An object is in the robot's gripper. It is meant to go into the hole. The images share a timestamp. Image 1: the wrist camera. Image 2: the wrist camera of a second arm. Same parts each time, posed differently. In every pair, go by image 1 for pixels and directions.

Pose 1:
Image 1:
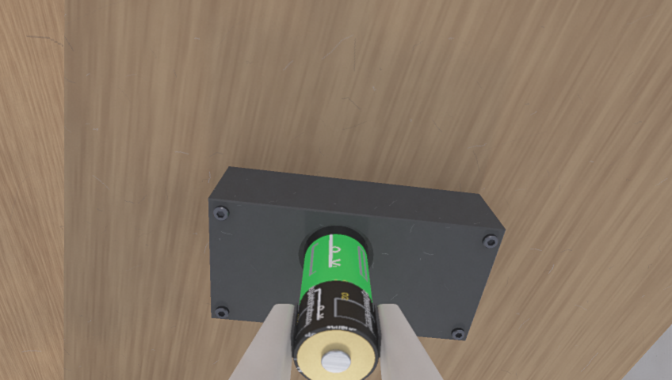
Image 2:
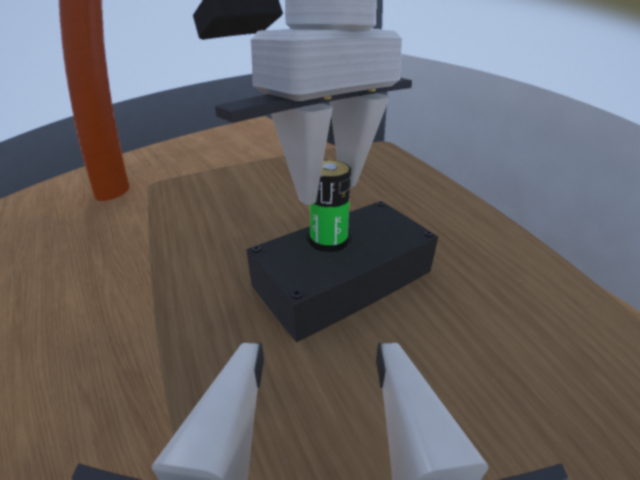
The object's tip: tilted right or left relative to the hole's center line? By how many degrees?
0°

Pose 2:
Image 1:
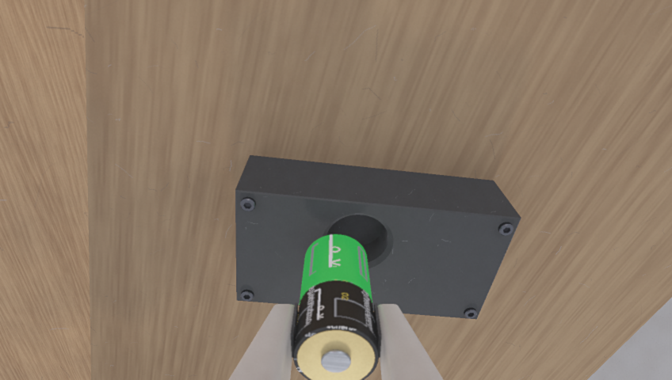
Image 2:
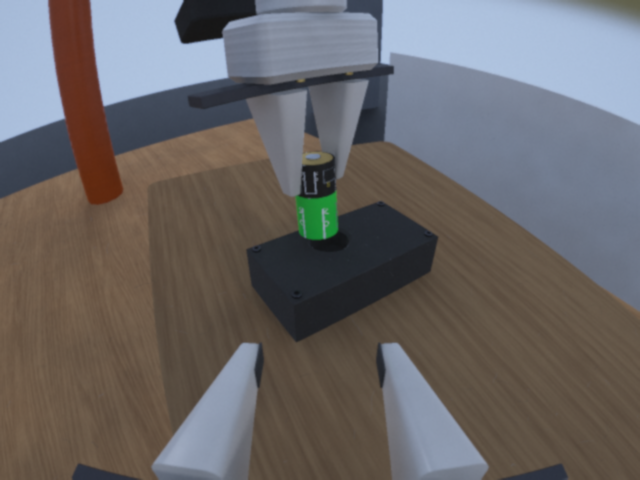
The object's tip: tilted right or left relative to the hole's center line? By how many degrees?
0°

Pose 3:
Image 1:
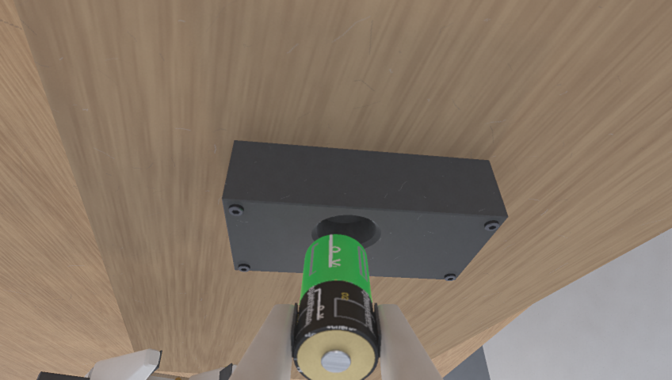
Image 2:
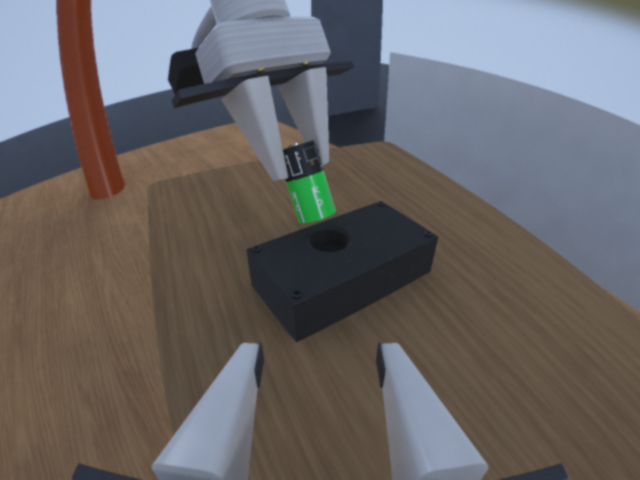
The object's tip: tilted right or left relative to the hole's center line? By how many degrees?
0°

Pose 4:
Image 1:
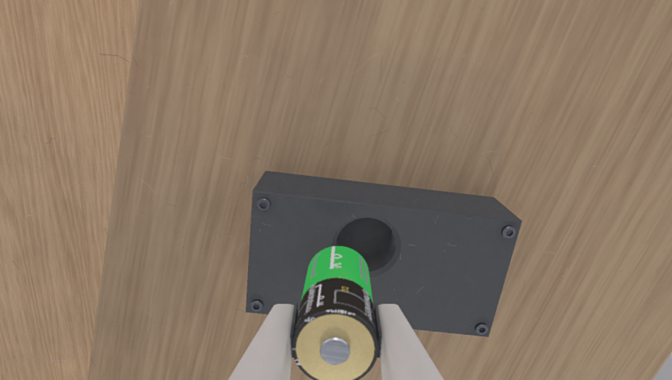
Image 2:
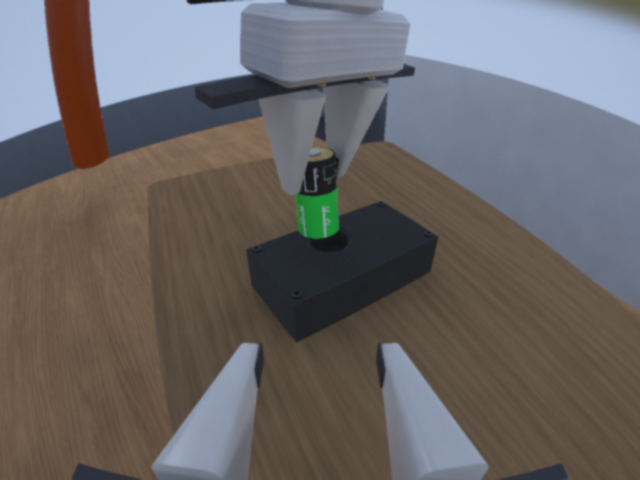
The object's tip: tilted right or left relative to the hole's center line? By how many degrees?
1° right

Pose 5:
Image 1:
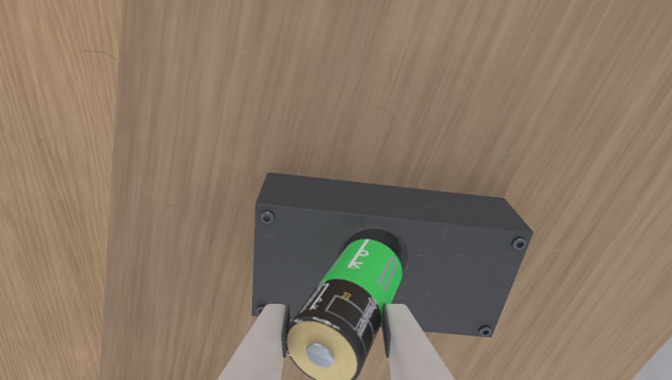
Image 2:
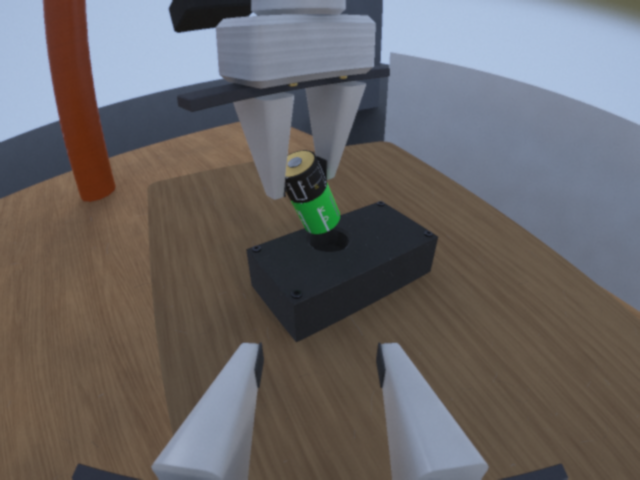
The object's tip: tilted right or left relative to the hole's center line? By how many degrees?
22° right

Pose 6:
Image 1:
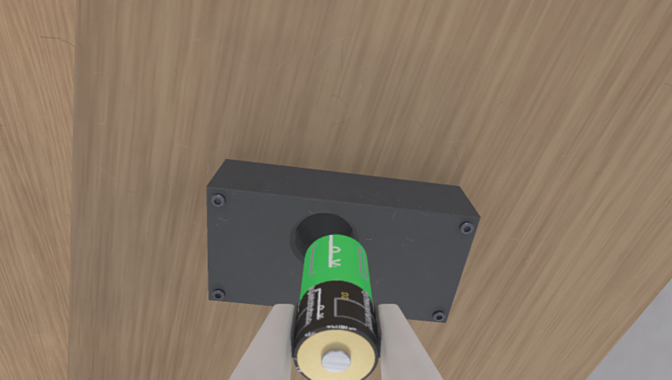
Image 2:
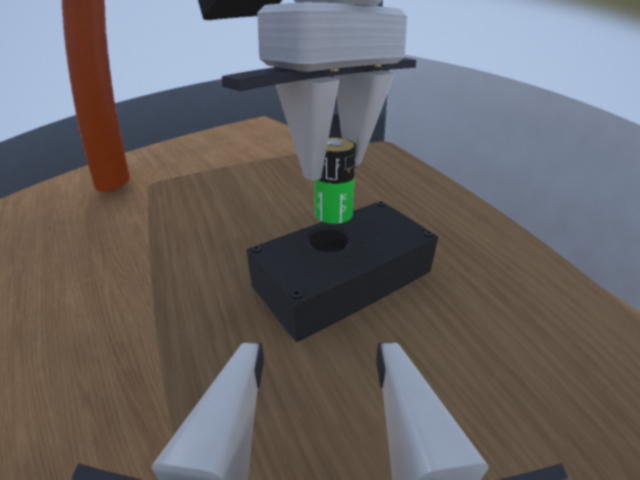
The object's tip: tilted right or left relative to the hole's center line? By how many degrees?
0°
